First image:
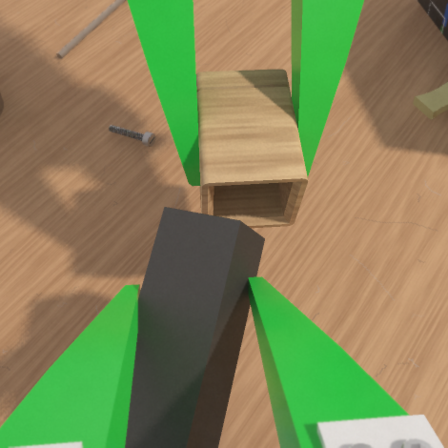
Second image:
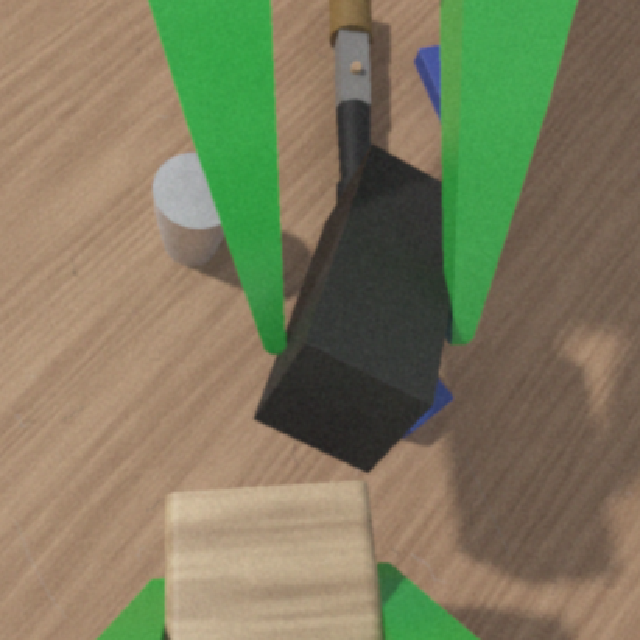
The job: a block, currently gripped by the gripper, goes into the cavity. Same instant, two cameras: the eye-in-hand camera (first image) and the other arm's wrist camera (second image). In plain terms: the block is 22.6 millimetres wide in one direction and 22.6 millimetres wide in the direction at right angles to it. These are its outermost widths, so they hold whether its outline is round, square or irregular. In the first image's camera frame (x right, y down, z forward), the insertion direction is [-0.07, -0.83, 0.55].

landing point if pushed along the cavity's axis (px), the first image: (213, 185)
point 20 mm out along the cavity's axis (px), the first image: (258, 265)
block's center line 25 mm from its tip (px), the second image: (365, 313)
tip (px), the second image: (338, 413)
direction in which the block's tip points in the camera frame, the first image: [0.24, -0.93, 0.26]
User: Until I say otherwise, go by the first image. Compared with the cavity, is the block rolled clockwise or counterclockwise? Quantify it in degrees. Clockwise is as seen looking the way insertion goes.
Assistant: counterclockwise, 21.3°
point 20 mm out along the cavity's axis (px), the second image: (262, 408)
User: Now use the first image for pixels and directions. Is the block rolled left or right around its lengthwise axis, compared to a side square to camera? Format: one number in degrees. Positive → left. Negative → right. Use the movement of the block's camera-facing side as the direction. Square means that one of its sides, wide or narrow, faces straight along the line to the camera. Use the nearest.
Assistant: 23.9
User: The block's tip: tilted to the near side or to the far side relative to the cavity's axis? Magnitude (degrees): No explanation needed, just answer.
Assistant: near side, 16.7°
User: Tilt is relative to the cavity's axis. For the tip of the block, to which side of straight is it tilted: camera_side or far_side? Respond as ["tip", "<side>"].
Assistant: ["tip", "camera_side"]
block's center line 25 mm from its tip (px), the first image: (194, 312)
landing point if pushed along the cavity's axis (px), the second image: (345, 484)
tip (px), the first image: (216, 223)
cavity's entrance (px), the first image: (251, 206)
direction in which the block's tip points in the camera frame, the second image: [-0.22, 0.70, -0.68]
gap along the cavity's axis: 12.3 mm
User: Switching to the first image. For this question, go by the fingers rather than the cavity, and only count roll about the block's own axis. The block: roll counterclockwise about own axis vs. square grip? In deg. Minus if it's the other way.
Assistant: 24.2
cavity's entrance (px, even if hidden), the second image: (268, 514)
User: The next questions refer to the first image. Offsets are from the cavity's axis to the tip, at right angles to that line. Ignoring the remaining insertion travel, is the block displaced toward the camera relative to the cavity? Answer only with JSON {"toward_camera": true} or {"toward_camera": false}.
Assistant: {"toward_camera": true}
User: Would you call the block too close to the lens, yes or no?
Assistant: Yes
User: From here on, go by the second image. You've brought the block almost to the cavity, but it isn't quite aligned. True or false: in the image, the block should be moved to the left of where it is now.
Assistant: True
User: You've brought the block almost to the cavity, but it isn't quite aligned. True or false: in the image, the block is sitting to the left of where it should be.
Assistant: False
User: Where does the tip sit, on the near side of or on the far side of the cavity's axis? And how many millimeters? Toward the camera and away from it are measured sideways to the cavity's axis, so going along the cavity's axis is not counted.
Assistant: near side, 13.7 mm
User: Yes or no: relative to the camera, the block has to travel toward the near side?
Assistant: No
